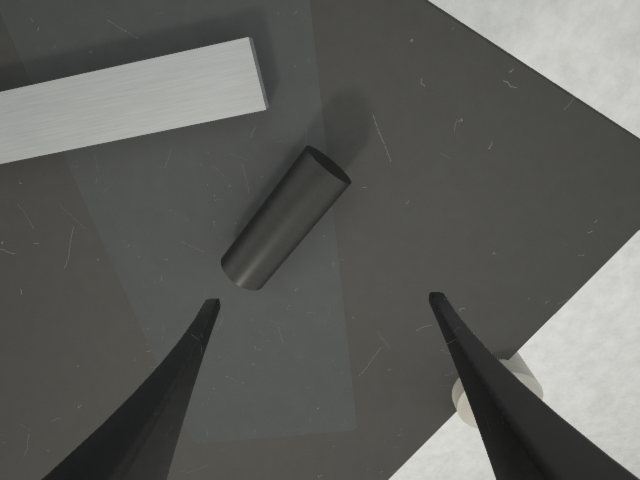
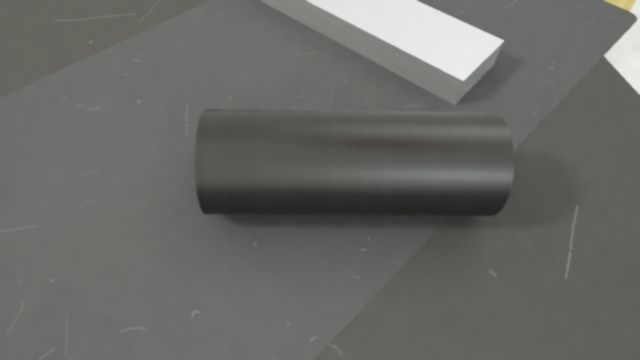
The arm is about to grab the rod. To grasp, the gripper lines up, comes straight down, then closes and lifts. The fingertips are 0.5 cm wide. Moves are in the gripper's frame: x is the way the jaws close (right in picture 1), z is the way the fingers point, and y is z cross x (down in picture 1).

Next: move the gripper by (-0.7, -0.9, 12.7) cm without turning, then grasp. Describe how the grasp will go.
The fingers miss it, and close on air.

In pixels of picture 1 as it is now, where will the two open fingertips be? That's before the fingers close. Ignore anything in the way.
(254, 173) and (365, 170)

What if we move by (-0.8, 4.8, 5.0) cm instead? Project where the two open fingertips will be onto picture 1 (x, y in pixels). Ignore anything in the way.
(242, 317) and (378, 313)

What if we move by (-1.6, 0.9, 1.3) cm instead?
(191, 302) and (375, 297)

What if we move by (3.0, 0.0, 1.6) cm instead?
(305, 275) and (493, 270)
